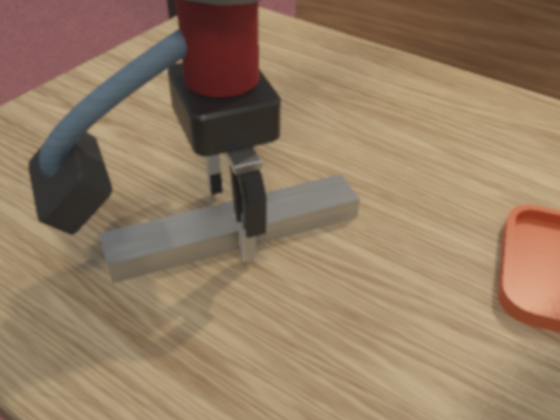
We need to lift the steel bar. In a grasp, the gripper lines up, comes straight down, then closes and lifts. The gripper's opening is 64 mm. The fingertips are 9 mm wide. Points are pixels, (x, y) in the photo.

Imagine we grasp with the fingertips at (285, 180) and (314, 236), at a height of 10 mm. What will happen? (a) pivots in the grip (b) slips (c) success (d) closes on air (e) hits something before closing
a
